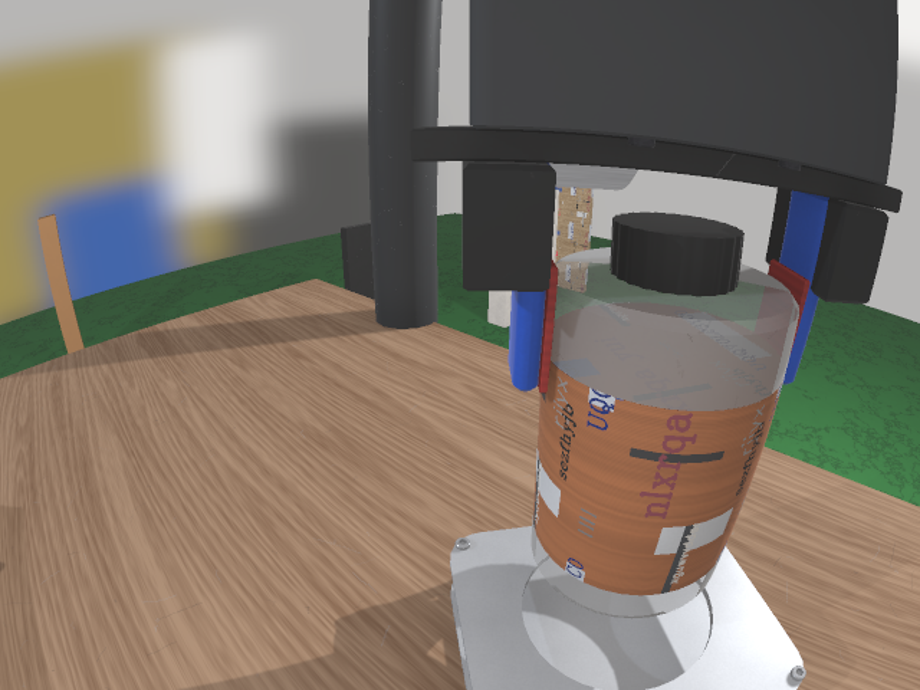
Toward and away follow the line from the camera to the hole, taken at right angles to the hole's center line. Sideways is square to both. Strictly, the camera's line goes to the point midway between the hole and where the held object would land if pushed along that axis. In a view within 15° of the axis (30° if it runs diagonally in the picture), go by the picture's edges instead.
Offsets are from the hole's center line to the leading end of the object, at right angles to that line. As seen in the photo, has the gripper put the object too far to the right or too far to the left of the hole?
It has put it too far to the left.
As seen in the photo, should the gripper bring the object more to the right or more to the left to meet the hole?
It should bring it more to the right.
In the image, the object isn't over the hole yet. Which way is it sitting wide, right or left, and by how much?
Left, 5.4 mm
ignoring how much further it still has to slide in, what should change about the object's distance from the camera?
make it closer
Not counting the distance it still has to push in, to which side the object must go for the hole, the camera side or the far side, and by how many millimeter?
To the camera side, 9.8 mm.
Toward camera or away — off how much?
9.8 mm away from the camera.
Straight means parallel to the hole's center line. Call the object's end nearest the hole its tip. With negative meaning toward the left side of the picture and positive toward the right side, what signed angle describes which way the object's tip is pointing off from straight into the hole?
+2°
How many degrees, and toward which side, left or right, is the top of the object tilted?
2 degrees, left
